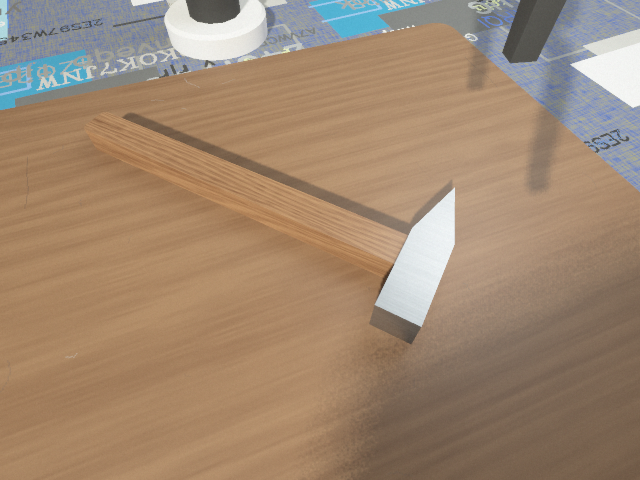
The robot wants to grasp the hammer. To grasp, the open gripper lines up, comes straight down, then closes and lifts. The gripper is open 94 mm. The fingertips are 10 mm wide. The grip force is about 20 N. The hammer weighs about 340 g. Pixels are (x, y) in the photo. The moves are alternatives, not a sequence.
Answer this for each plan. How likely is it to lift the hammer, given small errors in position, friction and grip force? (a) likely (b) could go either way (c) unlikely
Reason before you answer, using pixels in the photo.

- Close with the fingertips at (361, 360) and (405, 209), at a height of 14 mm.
Way in: clear.
The fingers overlap it by 10 mm from their tips.
Width at the pads: 51 mm
Once gripped, the pads press on it about 10° from head-on.
Weight: about 340 g
Center of mass: (388, 255), 14 mm horizontally from the middle of where it's gripped
The pads can hold that.
Answer: a

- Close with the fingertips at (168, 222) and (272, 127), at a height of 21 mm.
Way in: clear.
Between the pads: nothing. They close 3 mm short of it.
Answer: c

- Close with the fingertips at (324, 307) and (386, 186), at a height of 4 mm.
Way in: clear.
The fingers overlap it by 13 mm from their tips.
Width at the pads: 20 mm
Once gripped, the pads press on it head-on.
Weight: about 340 g
Center of mass: (388, 255), 19 mm horizontally from the middle of where it's gripped
The pads can hold that.
Answer: a
